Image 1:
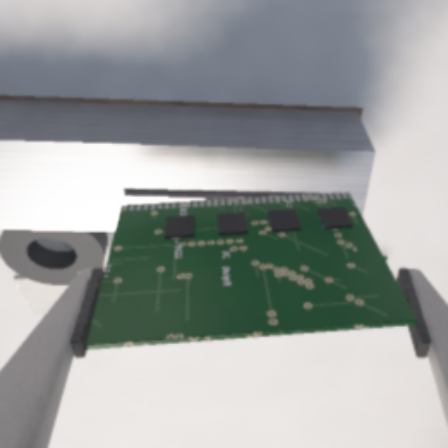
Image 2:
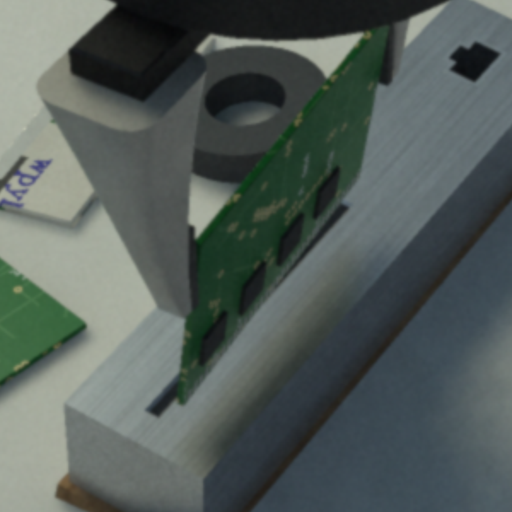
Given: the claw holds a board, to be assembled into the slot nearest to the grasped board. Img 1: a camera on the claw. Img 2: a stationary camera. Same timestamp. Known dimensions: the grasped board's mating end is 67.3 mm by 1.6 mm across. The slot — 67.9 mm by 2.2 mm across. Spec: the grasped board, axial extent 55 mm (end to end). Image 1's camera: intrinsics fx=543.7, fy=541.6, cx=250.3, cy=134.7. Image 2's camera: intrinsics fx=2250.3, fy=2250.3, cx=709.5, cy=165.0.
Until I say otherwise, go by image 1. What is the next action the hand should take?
Swing the board's back end 3° left and 6° away from the camera, pivoting on its leading end. Roll it 3° clockwise, as seen from its back end. Move the board 1 mm left and 4 mm away from the camera. Then push it straight in.
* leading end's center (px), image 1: (237,199)
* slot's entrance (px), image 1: (235,194)
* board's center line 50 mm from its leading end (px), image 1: (254,318)
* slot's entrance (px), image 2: (254,302)
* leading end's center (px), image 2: (272,286)
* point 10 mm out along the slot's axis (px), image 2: (255,271)
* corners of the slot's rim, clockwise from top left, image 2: (339,202), (348,207), (160,412), (151,407)
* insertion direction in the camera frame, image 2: [-0.16, 0.68, 0.71]
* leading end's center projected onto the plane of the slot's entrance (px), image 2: (271,312)
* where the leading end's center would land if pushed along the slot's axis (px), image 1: (236,183)
